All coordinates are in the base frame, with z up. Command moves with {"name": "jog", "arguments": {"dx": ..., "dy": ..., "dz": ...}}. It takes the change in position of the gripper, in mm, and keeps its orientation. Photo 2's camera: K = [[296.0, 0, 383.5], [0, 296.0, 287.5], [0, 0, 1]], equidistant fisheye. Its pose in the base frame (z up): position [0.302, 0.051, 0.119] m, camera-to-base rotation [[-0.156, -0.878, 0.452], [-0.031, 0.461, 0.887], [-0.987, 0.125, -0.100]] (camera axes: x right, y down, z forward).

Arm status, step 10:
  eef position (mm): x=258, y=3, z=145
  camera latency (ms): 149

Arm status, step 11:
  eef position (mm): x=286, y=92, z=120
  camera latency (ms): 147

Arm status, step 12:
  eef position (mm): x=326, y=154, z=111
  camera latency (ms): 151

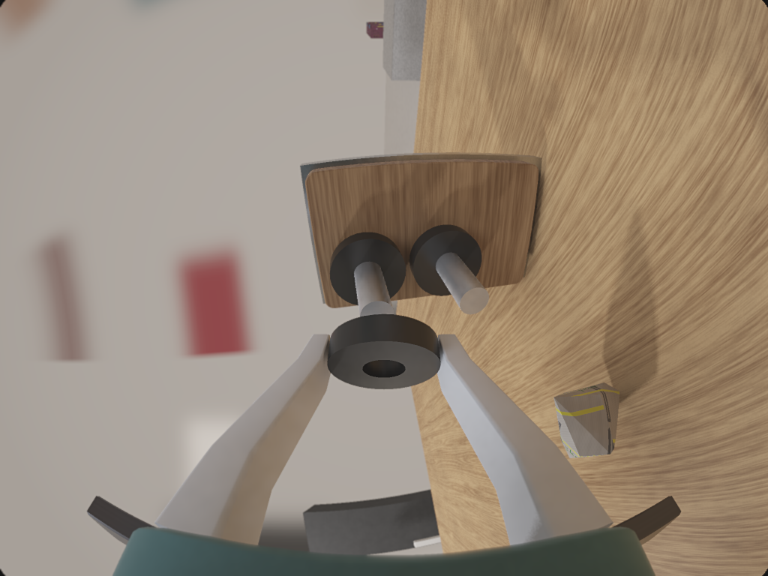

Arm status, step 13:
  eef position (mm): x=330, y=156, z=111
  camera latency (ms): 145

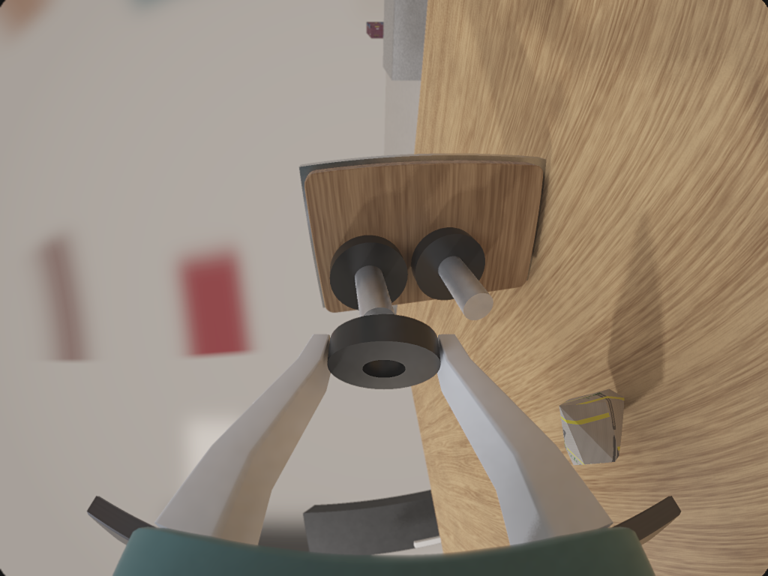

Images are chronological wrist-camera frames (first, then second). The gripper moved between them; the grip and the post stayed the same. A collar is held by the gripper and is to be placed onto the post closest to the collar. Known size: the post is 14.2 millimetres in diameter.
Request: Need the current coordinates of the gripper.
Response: x=330, y=156, z=111
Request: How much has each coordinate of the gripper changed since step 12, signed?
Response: x=4, y=2, z=0
